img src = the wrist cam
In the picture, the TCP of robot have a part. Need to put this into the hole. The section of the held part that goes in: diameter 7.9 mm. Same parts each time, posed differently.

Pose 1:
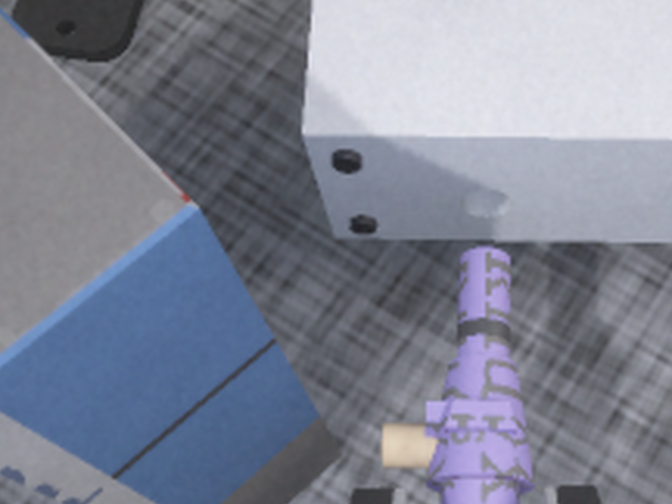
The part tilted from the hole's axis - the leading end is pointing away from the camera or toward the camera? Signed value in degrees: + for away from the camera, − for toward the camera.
0
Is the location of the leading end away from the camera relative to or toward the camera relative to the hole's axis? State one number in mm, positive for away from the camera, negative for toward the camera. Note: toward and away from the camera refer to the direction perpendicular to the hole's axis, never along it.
0
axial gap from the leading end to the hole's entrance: 10 mm

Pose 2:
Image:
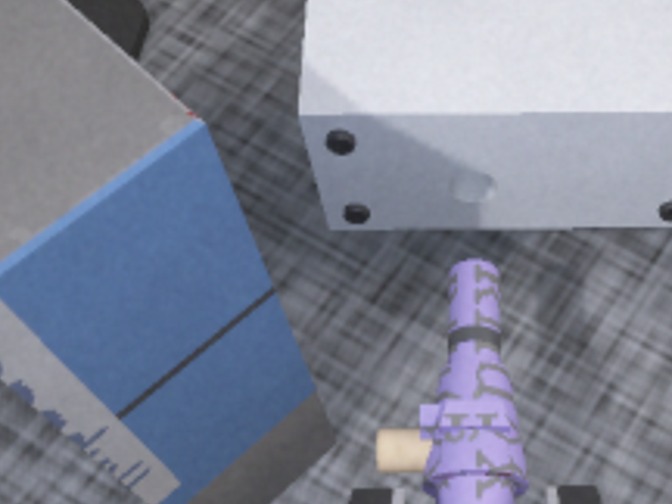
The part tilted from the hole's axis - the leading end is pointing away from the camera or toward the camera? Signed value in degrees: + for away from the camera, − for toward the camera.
0
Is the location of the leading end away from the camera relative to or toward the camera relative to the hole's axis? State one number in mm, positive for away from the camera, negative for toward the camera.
0
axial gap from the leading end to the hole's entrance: 16 mm

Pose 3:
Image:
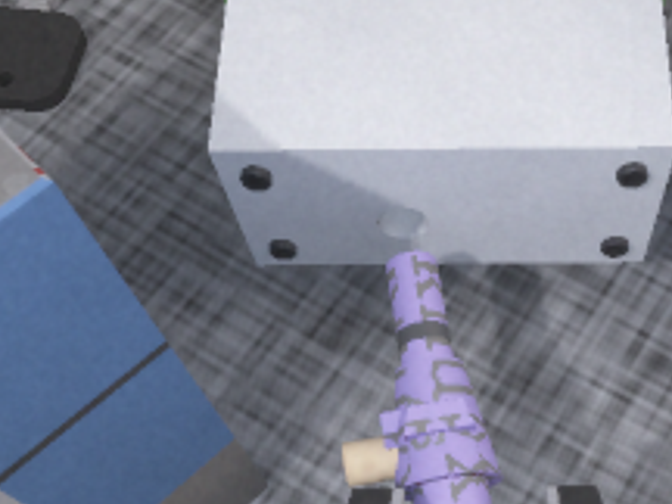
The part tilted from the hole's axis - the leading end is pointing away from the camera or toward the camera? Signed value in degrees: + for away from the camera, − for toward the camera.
-5
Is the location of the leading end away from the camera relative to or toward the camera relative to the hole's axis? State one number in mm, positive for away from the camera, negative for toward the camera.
0
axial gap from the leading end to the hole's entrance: 7 mm

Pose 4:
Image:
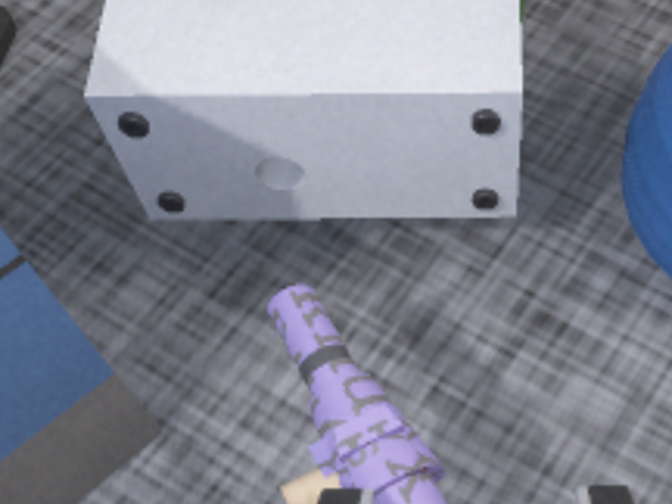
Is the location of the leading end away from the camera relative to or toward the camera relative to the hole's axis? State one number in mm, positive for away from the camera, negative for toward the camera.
-1
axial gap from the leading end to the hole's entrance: 25 mm
